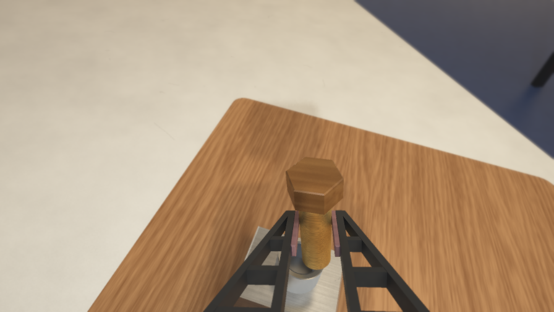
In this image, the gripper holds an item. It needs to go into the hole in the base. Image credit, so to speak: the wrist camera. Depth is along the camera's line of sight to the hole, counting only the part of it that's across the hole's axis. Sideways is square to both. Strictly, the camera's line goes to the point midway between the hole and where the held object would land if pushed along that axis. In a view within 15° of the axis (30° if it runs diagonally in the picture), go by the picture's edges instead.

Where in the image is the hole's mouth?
[301, 257]
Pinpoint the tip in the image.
[316, 256]
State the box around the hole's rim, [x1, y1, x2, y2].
[284, 242, 318, 272]
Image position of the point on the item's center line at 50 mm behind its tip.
[314, 186]
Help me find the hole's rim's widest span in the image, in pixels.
35 px
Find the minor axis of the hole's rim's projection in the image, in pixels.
29 px
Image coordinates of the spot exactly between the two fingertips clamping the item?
[315, 215]
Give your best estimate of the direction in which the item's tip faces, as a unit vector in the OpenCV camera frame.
[0.09, 0.76, 0.65]
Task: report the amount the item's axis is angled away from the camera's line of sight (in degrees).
33 degrees
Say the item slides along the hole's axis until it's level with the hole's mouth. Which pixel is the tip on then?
[313, 263]
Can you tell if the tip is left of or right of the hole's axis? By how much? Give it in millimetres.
Right, 7 mm
